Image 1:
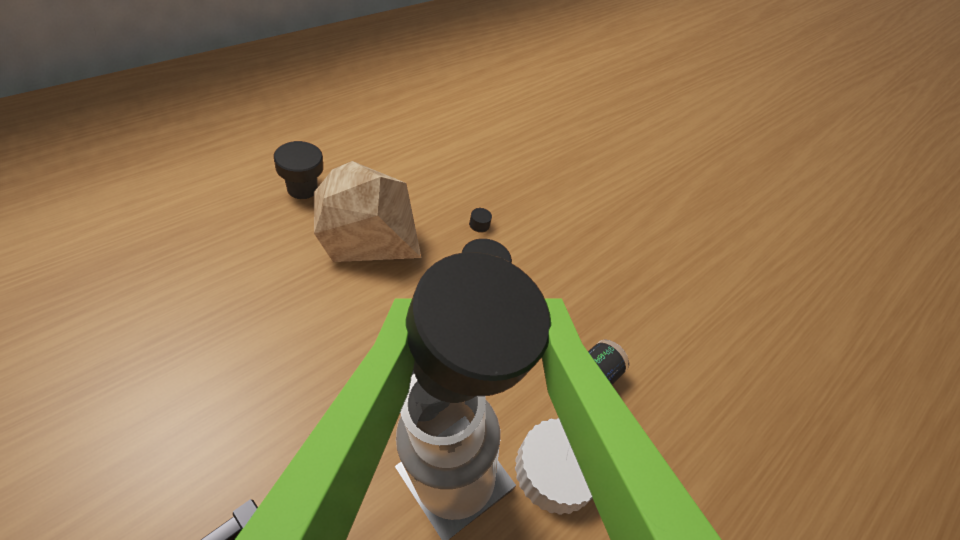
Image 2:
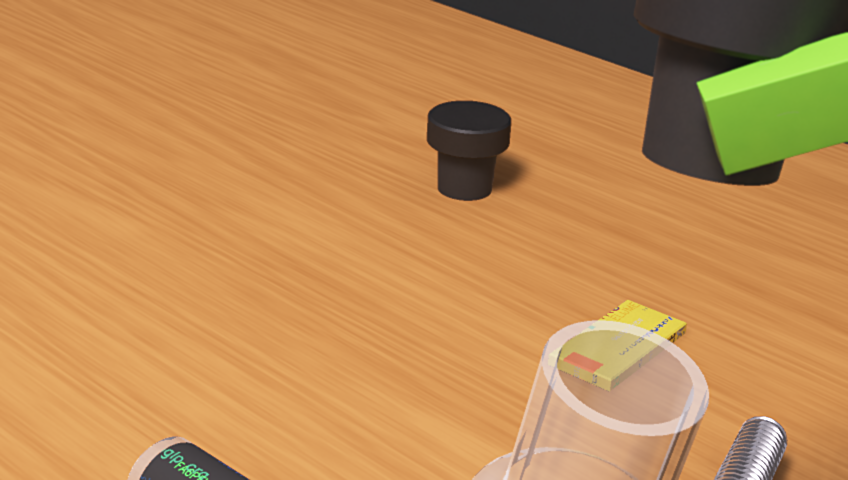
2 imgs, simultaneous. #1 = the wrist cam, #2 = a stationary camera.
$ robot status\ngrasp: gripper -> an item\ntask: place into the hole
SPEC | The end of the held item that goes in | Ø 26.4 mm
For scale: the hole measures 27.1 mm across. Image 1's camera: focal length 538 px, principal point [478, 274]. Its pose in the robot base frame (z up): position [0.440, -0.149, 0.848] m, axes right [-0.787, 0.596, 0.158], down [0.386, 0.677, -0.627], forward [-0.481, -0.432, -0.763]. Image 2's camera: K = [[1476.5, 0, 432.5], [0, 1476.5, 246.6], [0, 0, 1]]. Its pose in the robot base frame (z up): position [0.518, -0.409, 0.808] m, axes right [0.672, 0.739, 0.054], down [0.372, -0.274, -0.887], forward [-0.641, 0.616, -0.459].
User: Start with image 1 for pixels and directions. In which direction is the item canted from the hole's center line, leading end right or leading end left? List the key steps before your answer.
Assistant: Leading end at [451, 364]
30 mm back along its center line: [479, 320]
If it were straight, that would be at [446, 318]
The difference has a component of 31.7 px right
At about 3.82 px/mm, that's 31.7 / 3.82 = 8.3 mm
Its rear end leans asin(8.3 / 30) = 16° that way, so its leading end points left
So: Left
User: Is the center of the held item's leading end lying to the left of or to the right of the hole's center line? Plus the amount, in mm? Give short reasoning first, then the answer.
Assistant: Leading end at [451, 364], hole at [442, 401]
Gap along the axis ≈ 46.2 mm
Pushed straight in, it lands at [456, 412]
Its miss has a component of 12.4 px right
Scale that way ≈ 2.62 px/mm
Offset = 12.4 / 2.62 = 4.7 mm
So: Right, 4.7 mm
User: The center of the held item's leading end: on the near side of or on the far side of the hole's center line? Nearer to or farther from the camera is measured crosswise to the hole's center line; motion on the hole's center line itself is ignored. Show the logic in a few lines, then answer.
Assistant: Image 1: leading end at [451, 364], hole at [442, 401]
Image 2: leading end at [709, 163], hole at [625, 375]
Let g be the gap along the axis, d the offset away from image 1's camera, and s the offset to the right in image 1
s ≈ 4.7 mm
In image 1 it looks 10.6 mm out along the axis: 0.33 g + 0.94 d - 0.03 s = 10.6
In image 2 it looks 40.5 mm out along the axis: 0.79 g - 0.33 d + 0.52 s = 40.5
Solving: g = 46.2 mm, d = -4.8 mm
So: Near side
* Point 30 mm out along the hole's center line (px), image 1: [437, 371]
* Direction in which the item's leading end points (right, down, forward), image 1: [-0.28, 0.52, 0.81]
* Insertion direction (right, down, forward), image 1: [0.00, 0.54, 0.84]
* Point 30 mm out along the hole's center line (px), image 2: [668, 251]
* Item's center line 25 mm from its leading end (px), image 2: [741, 25]
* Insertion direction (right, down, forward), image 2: [-0.19, 0.80, 0.58]
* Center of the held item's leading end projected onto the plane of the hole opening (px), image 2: [640, 358]
